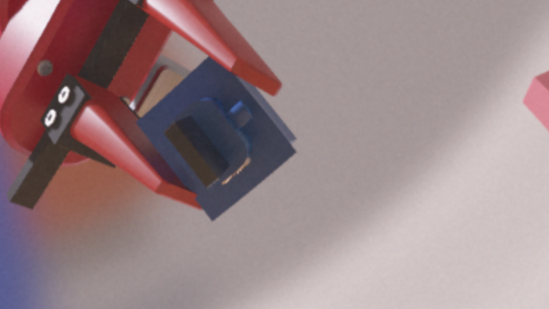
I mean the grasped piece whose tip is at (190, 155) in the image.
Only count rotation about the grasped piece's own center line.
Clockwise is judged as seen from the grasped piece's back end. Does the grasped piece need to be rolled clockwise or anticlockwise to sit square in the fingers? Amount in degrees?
clockwise, 17°

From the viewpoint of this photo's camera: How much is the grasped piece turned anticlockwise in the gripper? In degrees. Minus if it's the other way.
-17
